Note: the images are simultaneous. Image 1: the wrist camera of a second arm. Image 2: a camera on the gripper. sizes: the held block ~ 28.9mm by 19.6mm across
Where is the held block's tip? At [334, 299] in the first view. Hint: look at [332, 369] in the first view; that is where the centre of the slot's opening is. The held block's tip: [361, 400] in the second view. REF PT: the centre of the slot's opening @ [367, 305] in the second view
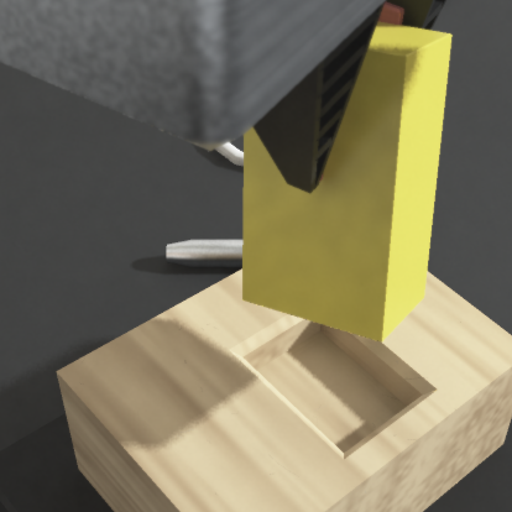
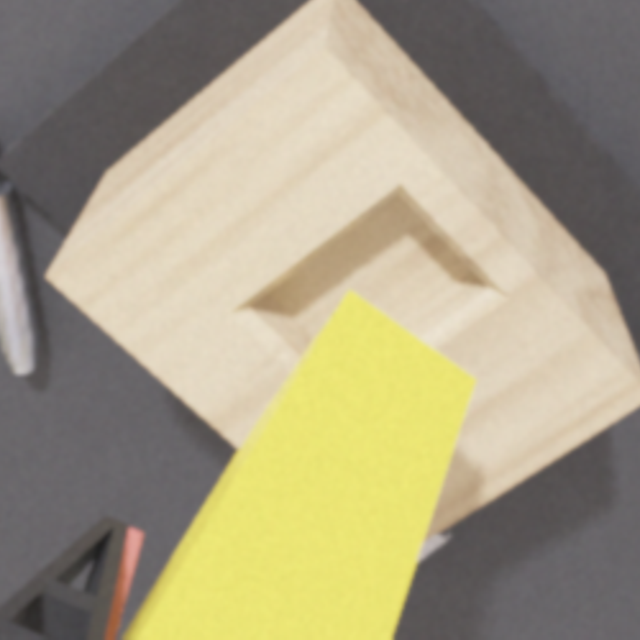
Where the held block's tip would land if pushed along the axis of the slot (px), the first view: [329, 367]
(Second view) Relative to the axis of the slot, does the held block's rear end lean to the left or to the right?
Left
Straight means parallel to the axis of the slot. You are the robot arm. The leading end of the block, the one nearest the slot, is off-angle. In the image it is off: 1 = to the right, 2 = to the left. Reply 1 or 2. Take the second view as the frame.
1
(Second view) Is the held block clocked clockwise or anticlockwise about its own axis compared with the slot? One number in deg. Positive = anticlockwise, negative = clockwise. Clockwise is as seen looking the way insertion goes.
20
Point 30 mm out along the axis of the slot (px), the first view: [341, 264]
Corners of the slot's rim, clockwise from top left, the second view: [246, 315], [398, 200], [490, 296], [339, 402]
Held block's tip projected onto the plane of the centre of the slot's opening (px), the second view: [363, 309]
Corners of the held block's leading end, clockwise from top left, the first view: [242, 301], [293, 262], [424, 298], [381, 343]
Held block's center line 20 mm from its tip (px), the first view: [340, 202]
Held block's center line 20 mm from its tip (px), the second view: [304, 514]
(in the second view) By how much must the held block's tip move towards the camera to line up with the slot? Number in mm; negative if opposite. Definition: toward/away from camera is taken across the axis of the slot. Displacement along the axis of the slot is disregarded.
0.7
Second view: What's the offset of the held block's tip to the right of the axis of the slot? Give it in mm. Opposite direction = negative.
-0.6
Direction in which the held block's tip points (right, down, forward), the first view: [-0.07, 0.90, 0.43]
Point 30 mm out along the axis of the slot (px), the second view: [364, 451]
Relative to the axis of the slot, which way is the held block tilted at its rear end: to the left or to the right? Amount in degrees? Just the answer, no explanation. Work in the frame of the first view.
1° left
